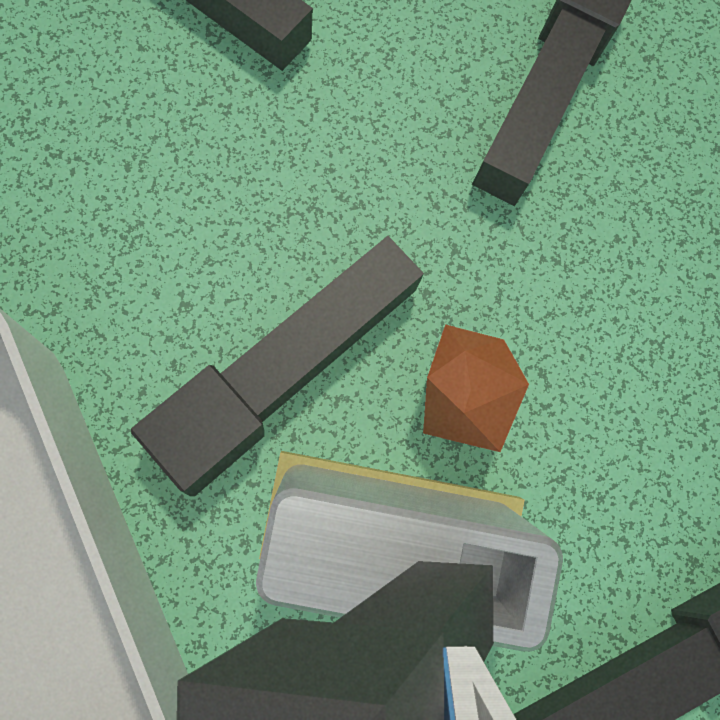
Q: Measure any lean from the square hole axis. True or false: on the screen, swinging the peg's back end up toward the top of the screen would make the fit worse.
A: True
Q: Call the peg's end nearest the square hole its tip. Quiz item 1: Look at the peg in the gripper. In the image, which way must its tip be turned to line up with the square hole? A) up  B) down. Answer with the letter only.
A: A
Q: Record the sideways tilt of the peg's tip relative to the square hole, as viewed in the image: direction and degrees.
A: Right, 20°
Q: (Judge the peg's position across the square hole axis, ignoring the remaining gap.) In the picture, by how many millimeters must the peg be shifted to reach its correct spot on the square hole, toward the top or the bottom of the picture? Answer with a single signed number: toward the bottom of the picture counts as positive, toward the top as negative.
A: +0.7 mm
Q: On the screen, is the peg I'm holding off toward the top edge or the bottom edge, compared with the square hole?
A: top
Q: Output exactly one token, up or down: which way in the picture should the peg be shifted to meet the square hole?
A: down
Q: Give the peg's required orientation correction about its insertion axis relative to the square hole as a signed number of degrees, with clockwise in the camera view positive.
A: 12°
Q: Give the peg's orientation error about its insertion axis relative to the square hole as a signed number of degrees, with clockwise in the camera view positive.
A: -12°
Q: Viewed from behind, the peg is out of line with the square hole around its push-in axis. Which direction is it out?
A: Counterclockwise
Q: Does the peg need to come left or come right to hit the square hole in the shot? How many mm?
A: Right, 11.7 mm
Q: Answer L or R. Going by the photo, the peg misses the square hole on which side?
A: L
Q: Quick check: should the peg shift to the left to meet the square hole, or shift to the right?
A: It should shift to the right.
